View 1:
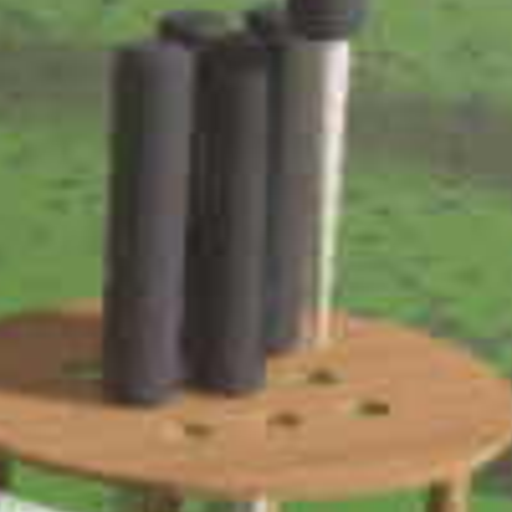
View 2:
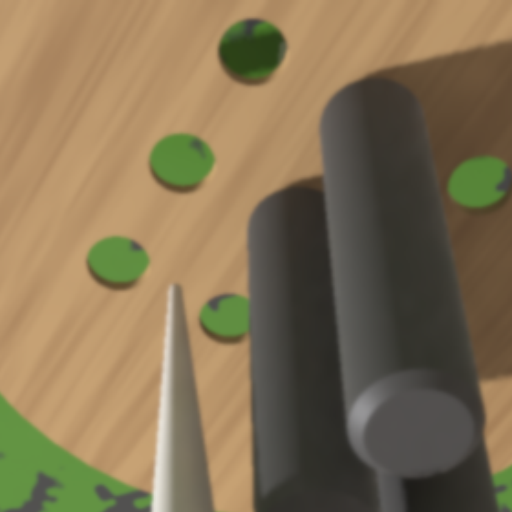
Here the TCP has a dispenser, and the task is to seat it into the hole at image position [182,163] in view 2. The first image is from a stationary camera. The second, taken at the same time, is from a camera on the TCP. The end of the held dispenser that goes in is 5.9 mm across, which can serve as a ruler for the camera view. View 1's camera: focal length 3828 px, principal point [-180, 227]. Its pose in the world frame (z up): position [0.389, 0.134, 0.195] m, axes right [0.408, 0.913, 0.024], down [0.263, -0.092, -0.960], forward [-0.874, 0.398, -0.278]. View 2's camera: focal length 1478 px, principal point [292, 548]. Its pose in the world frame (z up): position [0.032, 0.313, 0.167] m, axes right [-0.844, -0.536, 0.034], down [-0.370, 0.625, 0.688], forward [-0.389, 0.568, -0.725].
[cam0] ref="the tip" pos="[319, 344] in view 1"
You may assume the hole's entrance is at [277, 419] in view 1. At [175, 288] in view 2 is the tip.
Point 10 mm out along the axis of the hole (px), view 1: [282, 343]
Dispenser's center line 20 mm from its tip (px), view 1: [322, 191]
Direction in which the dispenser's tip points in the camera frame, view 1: [0.01, 0.97, 0.26]
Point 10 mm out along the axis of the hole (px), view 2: [179, 219]
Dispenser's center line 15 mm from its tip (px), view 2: [179, 383]
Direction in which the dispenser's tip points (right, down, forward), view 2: [-0.08, -0.68, 0.73]
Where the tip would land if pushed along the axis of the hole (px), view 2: [177, 244]
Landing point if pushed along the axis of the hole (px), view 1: [315, 403]
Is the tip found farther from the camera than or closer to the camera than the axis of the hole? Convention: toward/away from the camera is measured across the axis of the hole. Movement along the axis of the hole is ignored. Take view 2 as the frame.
Farther
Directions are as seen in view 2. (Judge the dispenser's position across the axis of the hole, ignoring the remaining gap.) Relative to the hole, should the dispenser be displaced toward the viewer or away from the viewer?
Toward the viewer
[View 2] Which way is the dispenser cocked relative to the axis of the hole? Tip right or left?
Left
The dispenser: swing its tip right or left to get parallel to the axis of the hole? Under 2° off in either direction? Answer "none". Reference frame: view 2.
Right
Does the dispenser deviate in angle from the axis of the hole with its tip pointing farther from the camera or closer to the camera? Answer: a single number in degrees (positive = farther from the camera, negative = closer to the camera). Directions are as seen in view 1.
-1
